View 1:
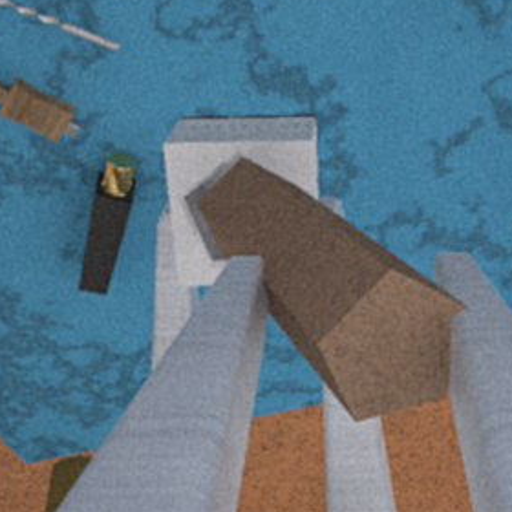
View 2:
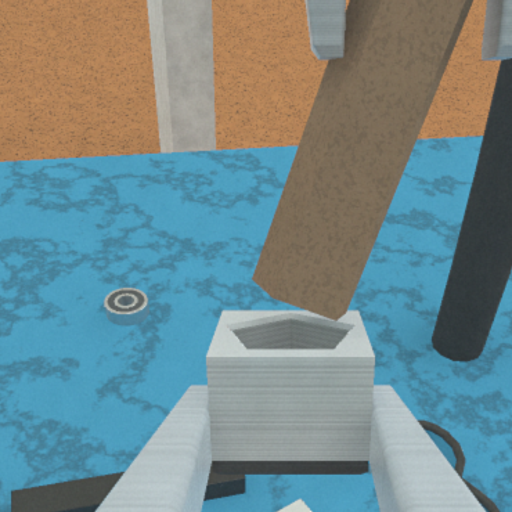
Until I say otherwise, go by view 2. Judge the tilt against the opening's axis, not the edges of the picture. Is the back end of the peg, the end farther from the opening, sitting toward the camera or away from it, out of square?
Away from it

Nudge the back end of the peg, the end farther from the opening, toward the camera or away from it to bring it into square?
Toward the camera

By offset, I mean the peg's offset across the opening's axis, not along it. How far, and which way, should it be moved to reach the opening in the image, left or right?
2 mm left

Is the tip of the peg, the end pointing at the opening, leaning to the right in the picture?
No

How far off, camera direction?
3 mm too far from the camera.

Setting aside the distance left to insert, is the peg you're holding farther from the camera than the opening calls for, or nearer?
Farther
